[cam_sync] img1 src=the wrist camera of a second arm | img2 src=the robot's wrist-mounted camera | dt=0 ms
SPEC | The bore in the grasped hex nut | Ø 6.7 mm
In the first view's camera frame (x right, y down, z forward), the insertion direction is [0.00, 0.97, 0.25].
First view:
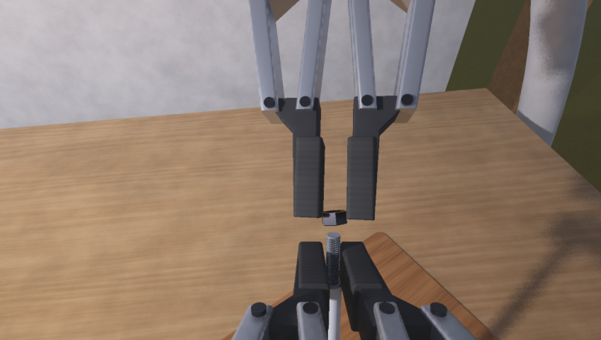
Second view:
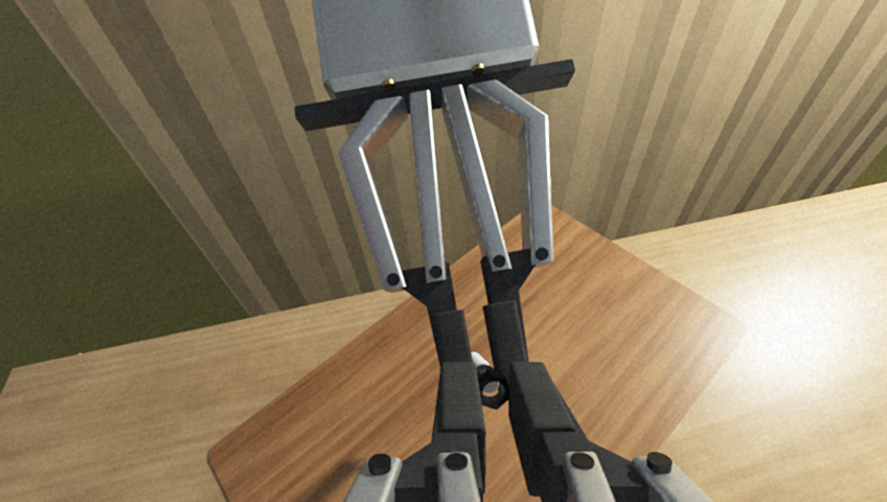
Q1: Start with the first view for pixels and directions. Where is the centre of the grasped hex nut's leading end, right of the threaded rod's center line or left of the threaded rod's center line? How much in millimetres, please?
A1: 0 mm

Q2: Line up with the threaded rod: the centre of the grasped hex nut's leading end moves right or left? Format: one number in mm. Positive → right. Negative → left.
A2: 0

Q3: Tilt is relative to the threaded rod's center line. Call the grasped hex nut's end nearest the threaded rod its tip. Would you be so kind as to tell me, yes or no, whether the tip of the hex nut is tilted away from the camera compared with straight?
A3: No

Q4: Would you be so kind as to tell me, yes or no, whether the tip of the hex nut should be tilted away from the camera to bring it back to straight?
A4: Yes
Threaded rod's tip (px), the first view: (333, 234)
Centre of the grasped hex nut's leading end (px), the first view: (334, 223)
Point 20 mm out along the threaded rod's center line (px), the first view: (335, 189)
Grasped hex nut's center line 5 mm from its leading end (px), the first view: (333, 211)
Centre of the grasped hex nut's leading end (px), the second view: (490, 385)
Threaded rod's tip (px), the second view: (489, 383)
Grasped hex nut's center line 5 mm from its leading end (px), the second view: (493, 392)
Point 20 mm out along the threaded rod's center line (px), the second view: (495, 392)
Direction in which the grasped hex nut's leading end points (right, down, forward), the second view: [-0.10, -0.08, 0.99]
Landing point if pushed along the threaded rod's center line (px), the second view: (488, 384)
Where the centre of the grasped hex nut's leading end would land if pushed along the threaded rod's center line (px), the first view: (334, 234)

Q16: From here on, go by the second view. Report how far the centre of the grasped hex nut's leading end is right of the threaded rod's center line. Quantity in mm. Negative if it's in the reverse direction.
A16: 0
